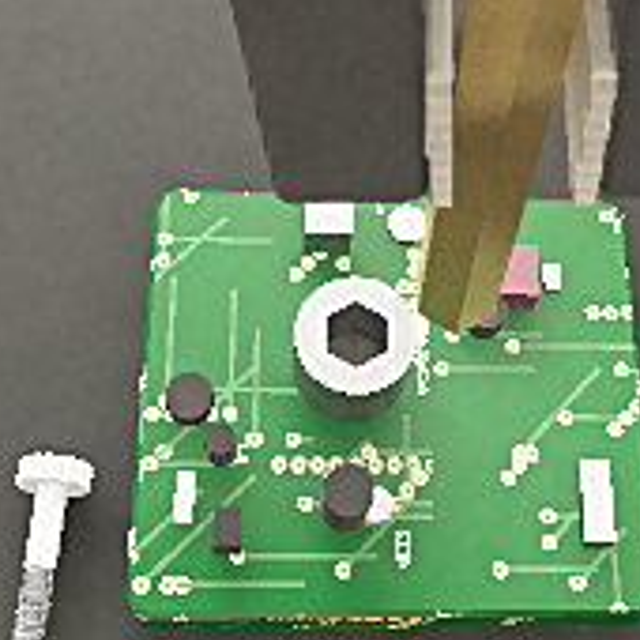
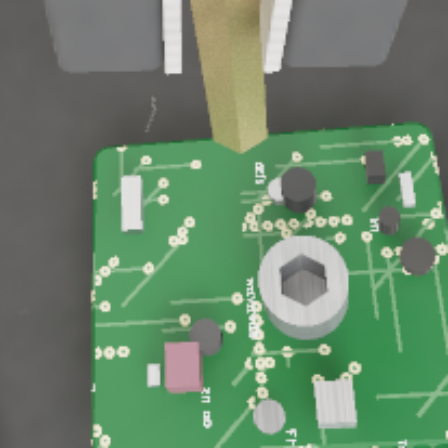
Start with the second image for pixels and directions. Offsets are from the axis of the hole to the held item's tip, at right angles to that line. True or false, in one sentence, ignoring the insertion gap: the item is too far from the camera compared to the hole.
True, it is too far from the camera.

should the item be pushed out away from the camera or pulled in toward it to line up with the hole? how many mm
pulled in toward the camera, 13 mm

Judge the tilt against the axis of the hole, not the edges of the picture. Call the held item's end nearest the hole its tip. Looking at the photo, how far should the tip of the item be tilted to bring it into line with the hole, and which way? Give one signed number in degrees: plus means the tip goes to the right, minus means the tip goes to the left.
2°

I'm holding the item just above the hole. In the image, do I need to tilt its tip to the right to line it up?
Yes

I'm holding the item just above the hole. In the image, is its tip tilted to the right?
No

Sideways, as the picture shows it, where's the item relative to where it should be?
Too far left

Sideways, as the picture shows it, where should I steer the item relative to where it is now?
Further right

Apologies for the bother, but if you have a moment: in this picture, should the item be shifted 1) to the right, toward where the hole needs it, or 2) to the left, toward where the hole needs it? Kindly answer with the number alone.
1
